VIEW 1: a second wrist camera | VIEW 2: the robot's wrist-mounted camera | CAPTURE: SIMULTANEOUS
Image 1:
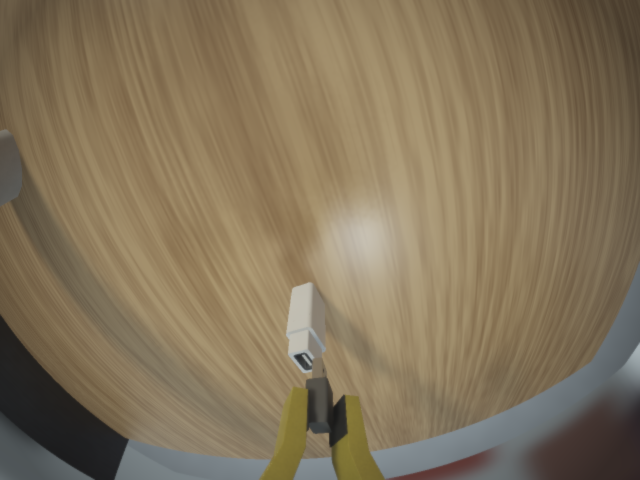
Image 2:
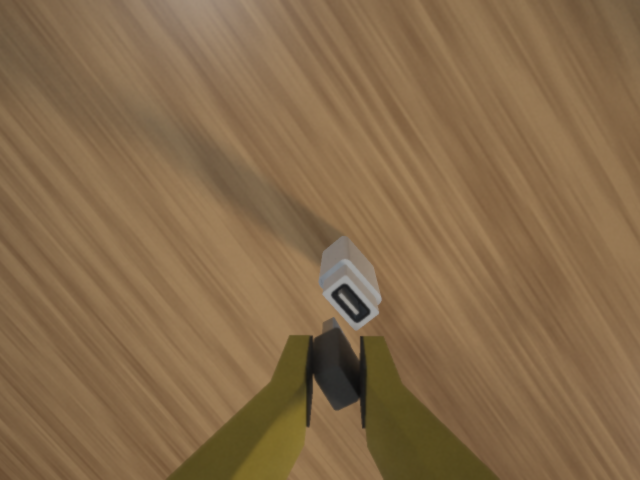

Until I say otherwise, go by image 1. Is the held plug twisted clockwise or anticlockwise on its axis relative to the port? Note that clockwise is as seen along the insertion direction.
Clockwise

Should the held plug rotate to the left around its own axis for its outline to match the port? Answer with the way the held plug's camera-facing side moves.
Yes

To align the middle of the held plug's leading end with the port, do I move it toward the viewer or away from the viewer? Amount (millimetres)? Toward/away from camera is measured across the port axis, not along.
6.8 mm away

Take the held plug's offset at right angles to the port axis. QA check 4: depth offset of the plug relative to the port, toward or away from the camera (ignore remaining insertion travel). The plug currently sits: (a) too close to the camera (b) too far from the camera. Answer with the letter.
a

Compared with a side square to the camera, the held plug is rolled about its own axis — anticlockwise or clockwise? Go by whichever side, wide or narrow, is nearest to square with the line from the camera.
Anticlockwise

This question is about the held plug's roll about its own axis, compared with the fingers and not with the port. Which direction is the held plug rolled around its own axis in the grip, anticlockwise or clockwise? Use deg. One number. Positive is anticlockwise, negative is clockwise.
30

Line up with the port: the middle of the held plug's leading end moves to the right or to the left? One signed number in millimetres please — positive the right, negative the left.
-6.9

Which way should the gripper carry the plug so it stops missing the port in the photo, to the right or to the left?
It should carry it to the left.
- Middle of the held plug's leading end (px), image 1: [319, 364]
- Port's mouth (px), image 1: [305, 361]
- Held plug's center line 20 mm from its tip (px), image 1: [319, 401]
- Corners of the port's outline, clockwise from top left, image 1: [295, 356], [304, 353], [314, 367], [306, 369]
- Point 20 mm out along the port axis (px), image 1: [303, 395]
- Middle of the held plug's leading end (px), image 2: [336, 333]
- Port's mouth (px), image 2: [350, 303]
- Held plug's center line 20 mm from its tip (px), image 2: [336, 364]
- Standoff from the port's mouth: 6.6 mm
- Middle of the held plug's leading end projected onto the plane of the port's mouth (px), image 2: [337, 325]
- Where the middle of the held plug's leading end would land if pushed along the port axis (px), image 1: [319, 354]

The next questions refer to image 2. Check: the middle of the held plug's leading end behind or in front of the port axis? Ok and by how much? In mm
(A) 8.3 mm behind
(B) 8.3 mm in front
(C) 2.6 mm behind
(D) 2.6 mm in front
A

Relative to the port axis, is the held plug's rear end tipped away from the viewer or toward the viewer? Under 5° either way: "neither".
neither
